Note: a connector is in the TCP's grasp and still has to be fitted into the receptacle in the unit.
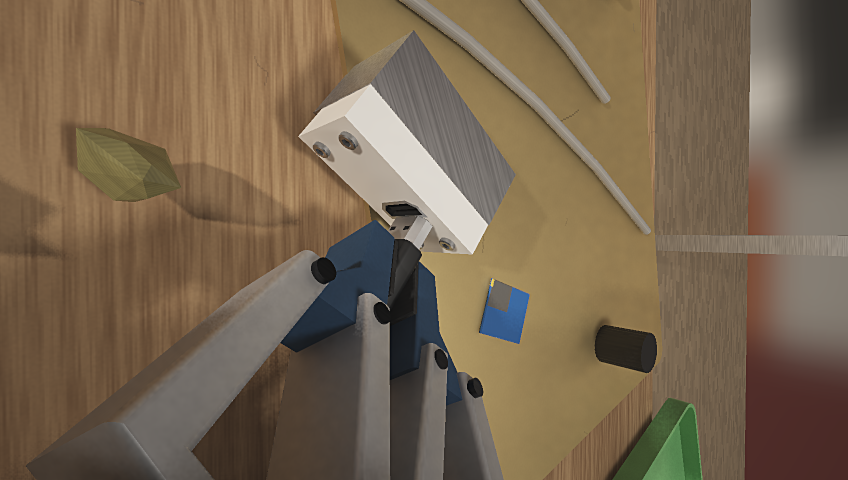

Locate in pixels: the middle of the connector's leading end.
[411, 221]
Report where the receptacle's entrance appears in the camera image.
[401, 210]
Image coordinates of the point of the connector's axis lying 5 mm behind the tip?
[403, 235]
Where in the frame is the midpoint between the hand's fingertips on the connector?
[383, 262]
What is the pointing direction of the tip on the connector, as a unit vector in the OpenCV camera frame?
[0.45, -0.79, 0.41]
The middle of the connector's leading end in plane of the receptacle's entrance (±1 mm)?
Yes
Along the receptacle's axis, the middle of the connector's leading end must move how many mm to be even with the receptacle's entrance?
0.4 mm
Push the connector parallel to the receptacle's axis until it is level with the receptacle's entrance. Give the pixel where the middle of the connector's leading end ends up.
[412, 220]
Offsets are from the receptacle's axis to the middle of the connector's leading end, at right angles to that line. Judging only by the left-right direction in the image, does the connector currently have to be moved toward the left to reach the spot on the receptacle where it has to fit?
Yes
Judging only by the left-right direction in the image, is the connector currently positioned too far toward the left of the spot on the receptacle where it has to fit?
No
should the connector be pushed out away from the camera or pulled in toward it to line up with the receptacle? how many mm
pulled in toward the camera, 1.8 mm
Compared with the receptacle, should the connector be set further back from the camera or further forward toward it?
Further forward
